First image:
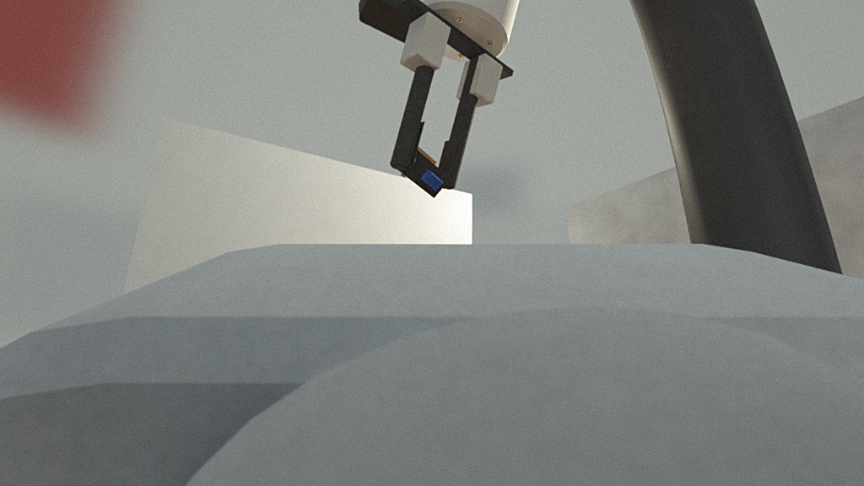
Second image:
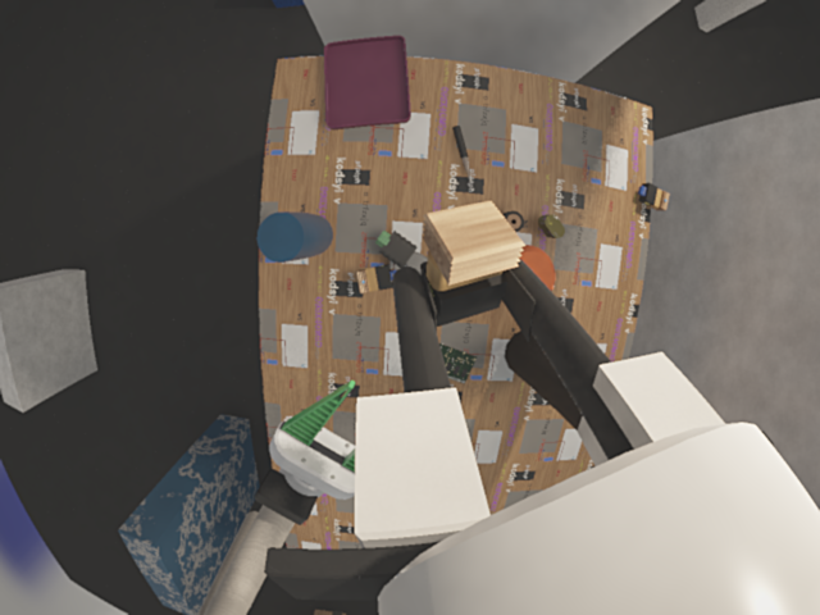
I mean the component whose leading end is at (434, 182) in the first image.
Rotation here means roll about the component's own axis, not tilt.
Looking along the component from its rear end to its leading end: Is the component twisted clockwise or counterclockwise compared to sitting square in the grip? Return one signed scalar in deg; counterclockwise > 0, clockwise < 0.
14
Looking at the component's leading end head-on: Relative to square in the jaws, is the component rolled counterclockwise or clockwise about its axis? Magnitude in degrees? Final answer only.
clockwise, 14 degrees
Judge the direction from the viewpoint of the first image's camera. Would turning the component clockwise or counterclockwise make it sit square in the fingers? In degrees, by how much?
counterclockwise, 14 degrees
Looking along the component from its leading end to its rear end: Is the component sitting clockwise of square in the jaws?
yes
